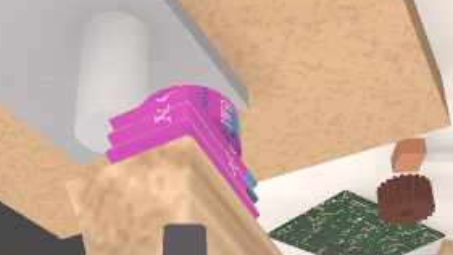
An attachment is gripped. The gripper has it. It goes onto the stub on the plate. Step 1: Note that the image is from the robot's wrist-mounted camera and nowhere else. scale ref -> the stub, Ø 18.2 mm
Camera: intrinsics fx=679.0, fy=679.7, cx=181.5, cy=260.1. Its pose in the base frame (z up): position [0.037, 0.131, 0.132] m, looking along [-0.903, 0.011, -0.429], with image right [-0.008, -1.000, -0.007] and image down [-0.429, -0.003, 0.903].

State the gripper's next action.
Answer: Tilt the attachment's tail end 8° further from the camera, pivoting on its leading end. Move the attachment 19 mm to the left and 15 mm further from the camera. Then guide it straight on.
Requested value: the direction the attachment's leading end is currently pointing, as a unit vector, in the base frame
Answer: [-0.15, -0.01, -0.99]
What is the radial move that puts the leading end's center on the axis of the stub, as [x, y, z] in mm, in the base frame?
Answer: [-13.4, 19.6, 0.0]
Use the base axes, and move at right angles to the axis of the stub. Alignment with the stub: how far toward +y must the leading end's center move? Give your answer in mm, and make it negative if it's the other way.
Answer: 20
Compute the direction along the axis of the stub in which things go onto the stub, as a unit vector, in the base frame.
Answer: [0.00, 0.00, -1.00]
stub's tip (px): [110, 133]
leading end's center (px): [187, 124]
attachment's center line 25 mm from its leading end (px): [186, 209]
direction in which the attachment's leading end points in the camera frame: [0.01, -0.83, 0.56]
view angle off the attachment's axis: 45°
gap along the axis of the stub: 7 mm
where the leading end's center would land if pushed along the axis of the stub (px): [187, 99]
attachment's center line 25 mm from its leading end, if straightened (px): [187, 219]
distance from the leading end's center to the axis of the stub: 24 mm
